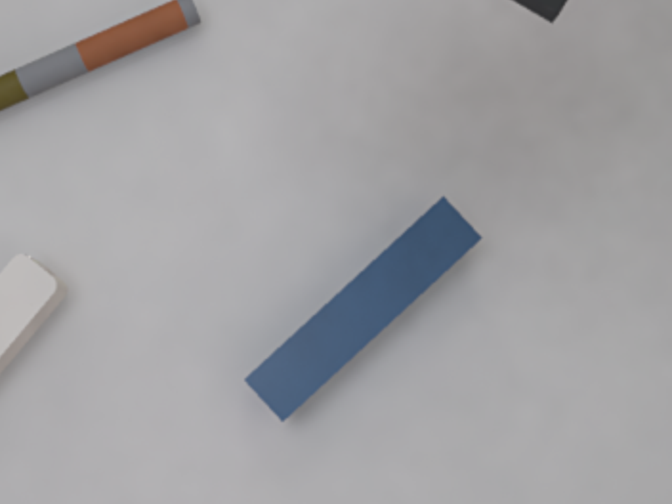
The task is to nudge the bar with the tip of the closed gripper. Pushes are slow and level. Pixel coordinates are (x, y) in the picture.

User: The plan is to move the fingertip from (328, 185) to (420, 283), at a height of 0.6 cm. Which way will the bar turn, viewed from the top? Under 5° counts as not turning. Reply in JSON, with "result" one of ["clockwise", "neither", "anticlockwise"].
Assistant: {"result": "clockwise"}
